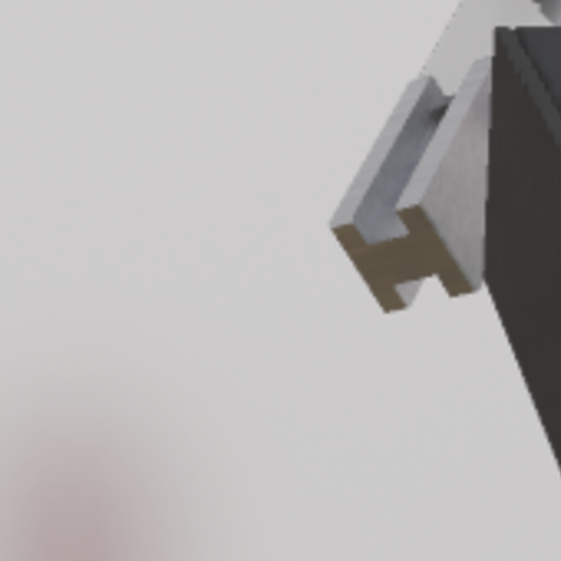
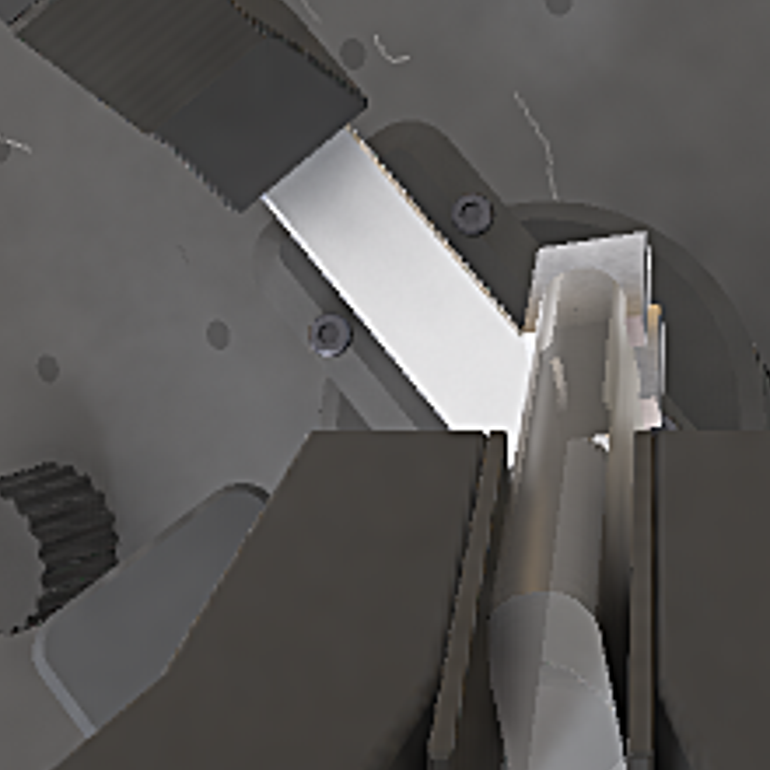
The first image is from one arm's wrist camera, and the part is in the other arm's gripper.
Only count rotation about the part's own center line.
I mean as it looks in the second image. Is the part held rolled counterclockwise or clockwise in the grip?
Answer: counterclockwise
